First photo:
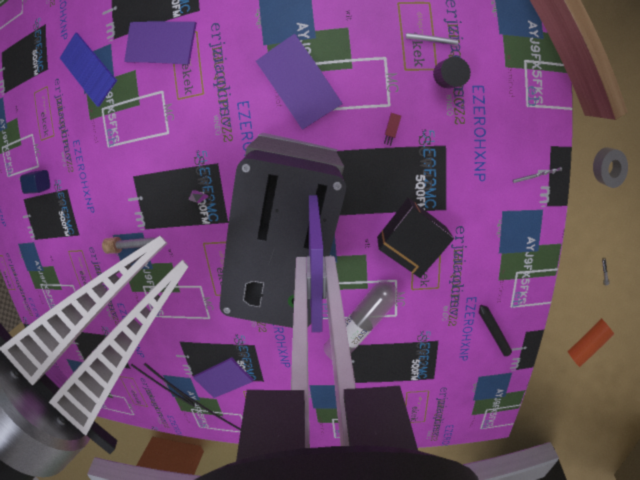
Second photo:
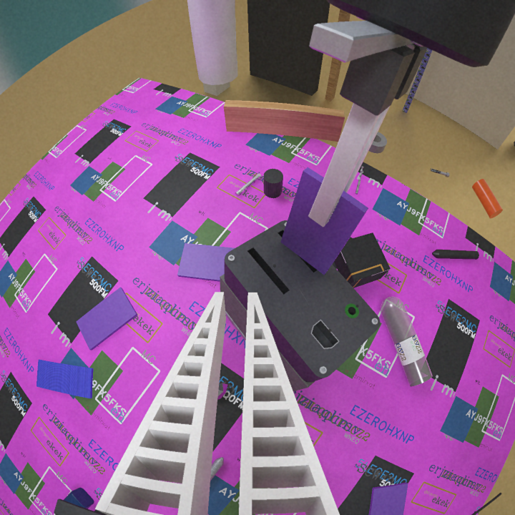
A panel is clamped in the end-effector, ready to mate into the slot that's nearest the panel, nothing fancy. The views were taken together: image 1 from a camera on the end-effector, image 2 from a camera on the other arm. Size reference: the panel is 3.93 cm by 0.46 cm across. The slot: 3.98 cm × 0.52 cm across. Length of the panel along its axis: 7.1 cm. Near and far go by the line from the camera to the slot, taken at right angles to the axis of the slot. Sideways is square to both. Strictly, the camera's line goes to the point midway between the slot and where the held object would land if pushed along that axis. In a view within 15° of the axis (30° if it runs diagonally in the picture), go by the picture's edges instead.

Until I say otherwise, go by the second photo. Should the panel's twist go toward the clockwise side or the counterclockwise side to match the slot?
clockwise
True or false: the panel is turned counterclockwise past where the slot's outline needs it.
True
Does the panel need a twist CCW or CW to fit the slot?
It needs a 12° twist CW.
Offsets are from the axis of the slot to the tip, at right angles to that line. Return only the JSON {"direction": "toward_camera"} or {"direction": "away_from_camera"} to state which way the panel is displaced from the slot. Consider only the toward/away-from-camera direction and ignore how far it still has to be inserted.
{"direction": "toward_camera"}
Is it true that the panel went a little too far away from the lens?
No
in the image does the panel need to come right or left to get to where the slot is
left
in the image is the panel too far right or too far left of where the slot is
too far right
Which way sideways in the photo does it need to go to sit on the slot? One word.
left
